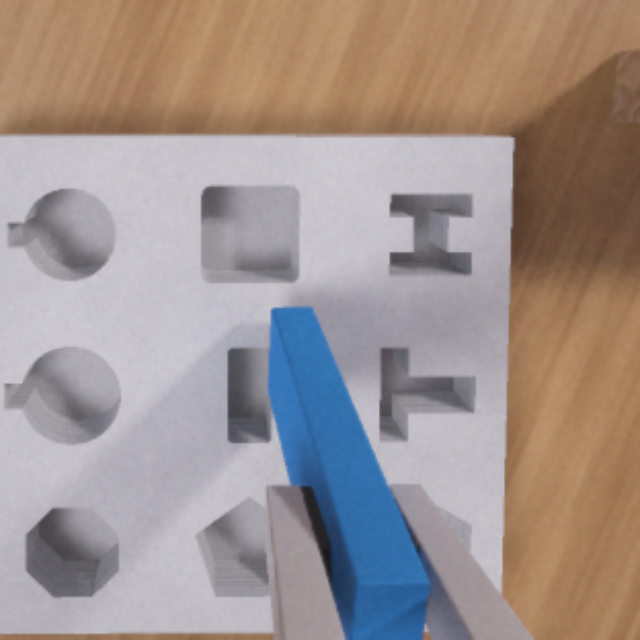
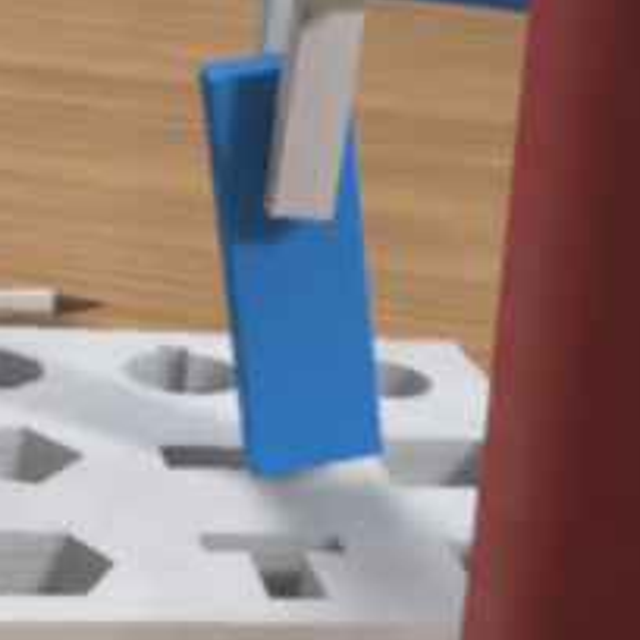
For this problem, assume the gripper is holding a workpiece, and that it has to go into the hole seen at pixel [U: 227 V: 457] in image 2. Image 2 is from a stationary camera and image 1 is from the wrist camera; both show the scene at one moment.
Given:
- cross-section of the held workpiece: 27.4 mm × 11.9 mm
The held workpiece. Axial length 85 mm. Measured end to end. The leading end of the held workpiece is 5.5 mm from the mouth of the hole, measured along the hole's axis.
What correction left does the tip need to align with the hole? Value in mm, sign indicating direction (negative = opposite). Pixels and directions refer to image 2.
17.7
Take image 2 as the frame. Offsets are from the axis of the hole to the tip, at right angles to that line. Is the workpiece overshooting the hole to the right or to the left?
right
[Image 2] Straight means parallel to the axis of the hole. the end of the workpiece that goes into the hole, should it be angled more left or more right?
left
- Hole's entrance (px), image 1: (249, 395)
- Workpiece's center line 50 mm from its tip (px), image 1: (333, 484)
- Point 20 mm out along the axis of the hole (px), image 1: (255, 428)
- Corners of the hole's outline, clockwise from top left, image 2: (156, 444), (286, 447), (300, 471), (166, 468)
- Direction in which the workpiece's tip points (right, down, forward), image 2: [0.12, 0.94, 0.33]
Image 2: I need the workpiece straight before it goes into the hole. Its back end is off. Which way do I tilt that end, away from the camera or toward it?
Away from the camera.
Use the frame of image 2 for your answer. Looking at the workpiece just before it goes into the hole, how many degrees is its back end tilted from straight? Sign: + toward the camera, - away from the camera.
+6°
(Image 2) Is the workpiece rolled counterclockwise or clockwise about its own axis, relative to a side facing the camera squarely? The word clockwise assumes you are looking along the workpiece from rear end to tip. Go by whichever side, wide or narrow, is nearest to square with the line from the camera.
Counterclockwise
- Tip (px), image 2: (313, 454)
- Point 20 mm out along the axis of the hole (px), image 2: (237, 368)
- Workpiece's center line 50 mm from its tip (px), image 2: (289, 229)
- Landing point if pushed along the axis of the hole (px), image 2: (310, 479)
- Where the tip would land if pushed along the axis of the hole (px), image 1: (287, 343)
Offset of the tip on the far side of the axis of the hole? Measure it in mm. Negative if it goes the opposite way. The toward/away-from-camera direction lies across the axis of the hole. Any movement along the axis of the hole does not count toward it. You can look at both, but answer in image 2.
-6.5
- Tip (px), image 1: (290, 350)
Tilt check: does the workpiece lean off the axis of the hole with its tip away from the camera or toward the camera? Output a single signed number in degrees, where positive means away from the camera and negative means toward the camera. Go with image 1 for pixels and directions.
-13
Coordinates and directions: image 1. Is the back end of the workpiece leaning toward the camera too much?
No
